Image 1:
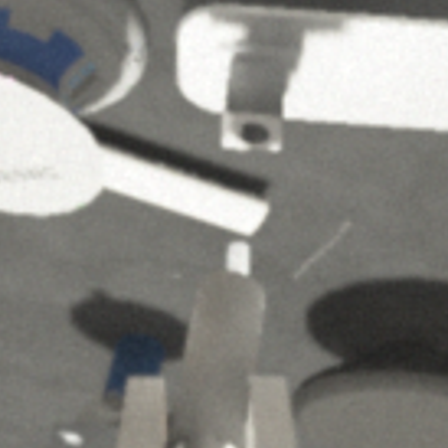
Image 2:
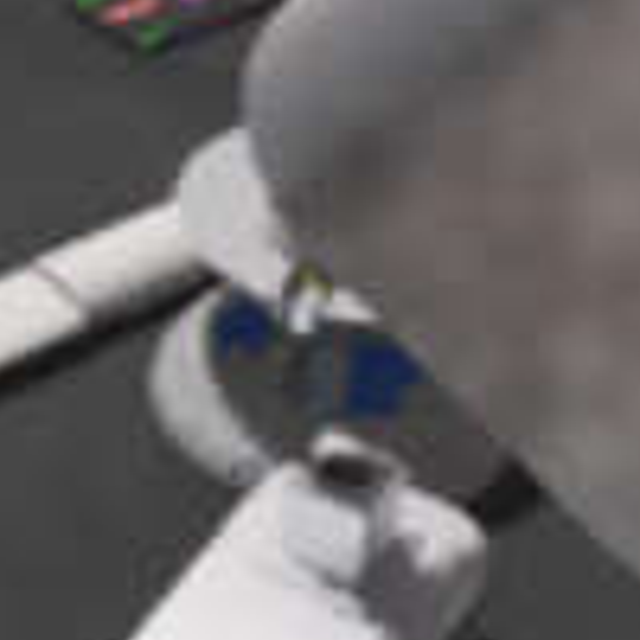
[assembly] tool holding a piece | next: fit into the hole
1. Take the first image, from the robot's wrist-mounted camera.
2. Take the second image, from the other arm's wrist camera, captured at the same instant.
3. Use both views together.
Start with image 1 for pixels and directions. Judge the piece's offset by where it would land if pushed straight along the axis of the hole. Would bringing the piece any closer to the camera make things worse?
No
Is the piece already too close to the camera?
No
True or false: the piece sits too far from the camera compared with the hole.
True
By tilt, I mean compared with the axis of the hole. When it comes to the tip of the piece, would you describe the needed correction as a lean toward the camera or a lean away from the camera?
Toward
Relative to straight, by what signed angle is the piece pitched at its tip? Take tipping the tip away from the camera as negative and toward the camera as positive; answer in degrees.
-15°
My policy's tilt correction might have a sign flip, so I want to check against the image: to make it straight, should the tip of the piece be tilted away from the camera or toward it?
The tip should be tilted toward the camera.
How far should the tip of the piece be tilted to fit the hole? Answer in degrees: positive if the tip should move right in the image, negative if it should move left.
-3°
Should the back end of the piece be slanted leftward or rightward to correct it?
It should be slanted rightward.
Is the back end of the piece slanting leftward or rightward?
It slants leftward.
